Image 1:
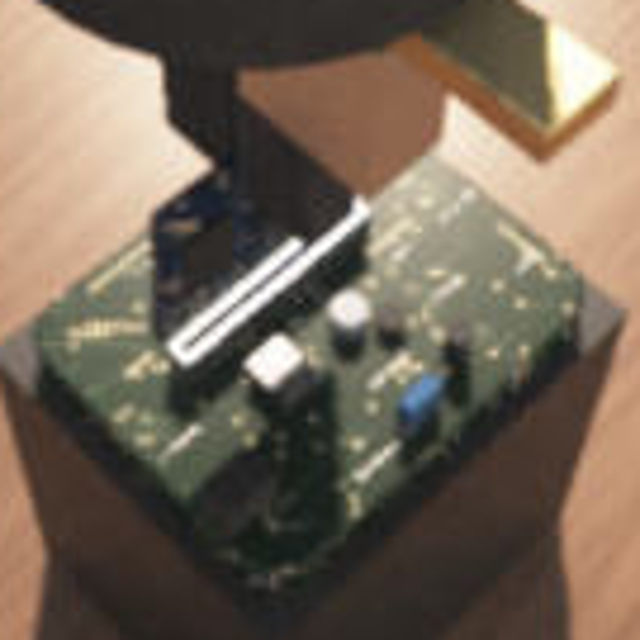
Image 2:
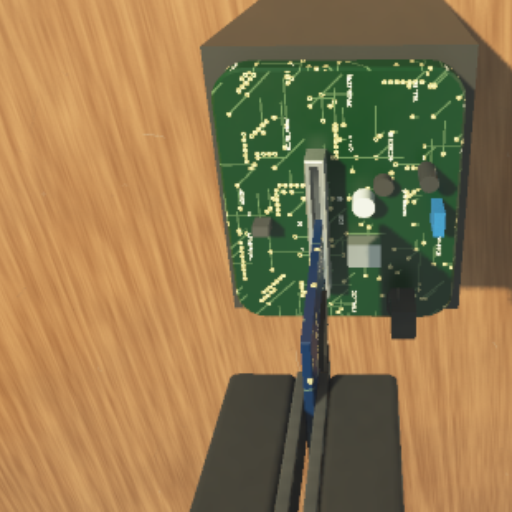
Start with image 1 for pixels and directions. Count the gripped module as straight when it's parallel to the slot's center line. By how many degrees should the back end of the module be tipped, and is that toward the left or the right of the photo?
2°, toward the left.

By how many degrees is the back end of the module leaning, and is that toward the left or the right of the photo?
2°, toward the right.

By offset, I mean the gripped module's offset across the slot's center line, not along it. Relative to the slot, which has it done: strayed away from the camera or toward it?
toward

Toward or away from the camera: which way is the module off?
Toward the camera

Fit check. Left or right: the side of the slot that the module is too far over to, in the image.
Left

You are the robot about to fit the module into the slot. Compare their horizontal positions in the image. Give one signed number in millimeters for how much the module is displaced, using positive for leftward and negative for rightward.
+3.1 mm
